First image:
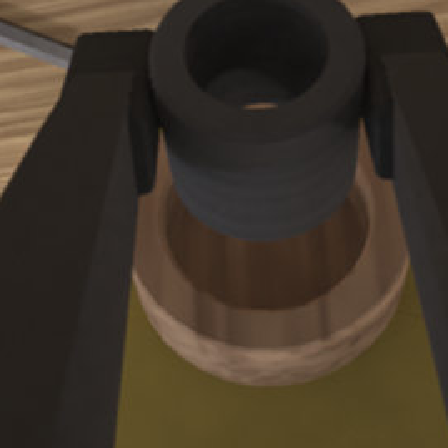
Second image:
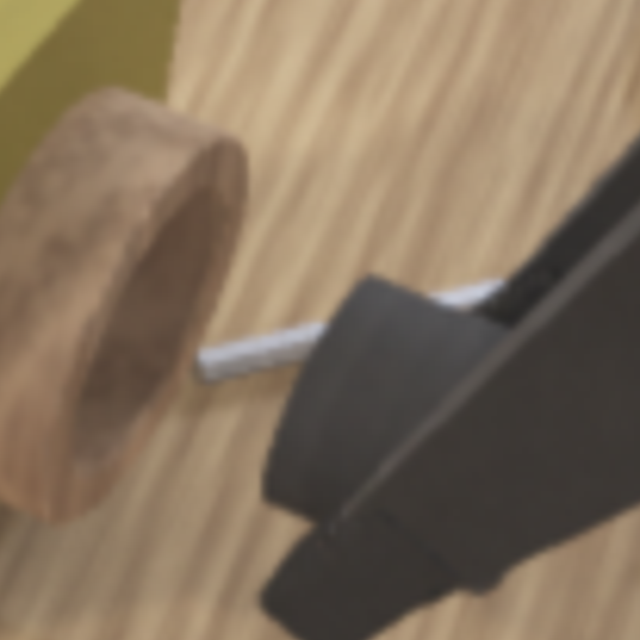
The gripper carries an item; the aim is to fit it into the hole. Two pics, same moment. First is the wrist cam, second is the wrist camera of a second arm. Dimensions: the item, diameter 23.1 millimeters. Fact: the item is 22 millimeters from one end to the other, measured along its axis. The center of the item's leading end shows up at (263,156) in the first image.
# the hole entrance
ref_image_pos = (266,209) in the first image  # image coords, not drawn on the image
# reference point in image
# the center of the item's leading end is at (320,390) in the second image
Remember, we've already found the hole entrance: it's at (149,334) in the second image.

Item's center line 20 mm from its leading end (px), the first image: (256,58)
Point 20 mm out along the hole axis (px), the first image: (261,130)
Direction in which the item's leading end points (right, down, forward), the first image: [0.05, 0.62, 0.78]
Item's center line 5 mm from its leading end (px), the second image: (369,411)
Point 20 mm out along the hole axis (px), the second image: (340,416)
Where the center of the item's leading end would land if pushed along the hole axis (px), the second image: (151,318)
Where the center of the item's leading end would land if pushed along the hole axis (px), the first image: (267,223)
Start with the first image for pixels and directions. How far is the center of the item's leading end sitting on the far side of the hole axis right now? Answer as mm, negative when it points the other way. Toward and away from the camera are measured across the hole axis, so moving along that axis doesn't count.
-2.2
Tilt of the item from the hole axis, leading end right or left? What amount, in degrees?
0 deg
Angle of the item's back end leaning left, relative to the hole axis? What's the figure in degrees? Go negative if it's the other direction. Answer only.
0
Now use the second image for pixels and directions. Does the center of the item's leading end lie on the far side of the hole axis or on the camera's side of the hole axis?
Camera's side
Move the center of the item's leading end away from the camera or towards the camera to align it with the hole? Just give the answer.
Away
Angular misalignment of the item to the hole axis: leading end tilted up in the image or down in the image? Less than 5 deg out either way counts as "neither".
neither
